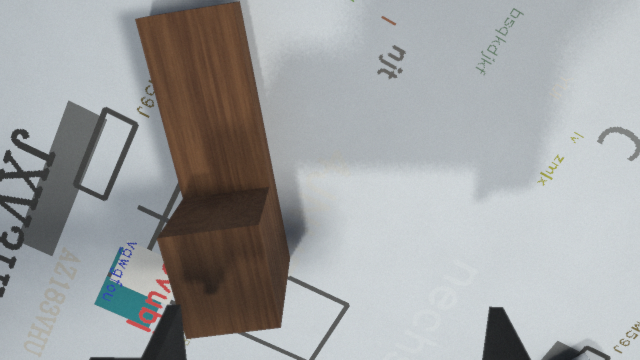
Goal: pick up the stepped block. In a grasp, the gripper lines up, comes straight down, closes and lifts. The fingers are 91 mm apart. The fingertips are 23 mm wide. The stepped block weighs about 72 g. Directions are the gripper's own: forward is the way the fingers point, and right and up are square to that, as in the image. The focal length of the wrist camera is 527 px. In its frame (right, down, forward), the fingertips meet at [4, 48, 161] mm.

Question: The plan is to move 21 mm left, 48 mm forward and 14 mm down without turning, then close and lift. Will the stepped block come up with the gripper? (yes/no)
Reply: yes

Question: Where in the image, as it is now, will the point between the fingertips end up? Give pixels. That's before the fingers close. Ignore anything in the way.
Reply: [280, 289]

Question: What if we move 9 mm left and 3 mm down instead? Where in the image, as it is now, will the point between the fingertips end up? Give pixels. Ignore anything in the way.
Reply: [303, 344]

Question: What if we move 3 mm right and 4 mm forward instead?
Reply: [342, 328]
